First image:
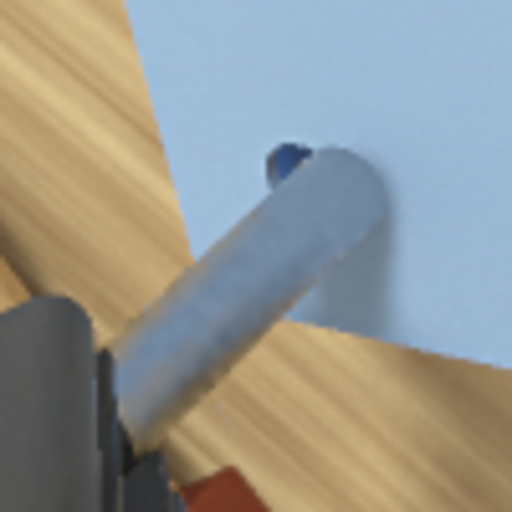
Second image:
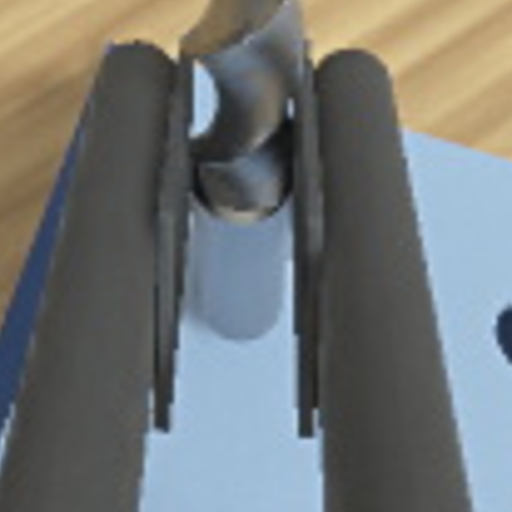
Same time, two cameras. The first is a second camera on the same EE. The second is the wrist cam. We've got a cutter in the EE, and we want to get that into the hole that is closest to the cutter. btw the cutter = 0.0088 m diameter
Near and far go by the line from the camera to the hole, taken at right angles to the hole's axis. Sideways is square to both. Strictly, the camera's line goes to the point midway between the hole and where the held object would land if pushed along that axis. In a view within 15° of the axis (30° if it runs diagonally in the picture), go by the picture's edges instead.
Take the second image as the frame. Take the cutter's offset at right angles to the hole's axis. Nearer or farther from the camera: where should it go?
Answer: farther
